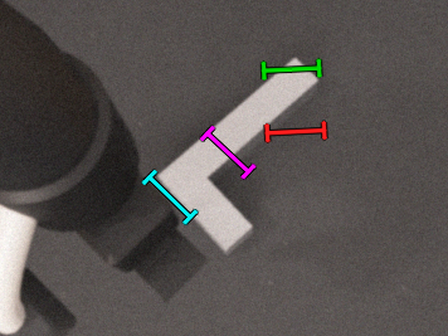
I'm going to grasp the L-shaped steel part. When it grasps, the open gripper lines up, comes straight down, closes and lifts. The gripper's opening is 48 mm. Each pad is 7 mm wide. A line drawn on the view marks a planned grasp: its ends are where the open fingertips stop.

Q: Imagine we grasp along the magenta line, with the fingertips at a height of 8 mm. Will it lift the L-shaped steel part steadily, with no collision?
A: Yes.
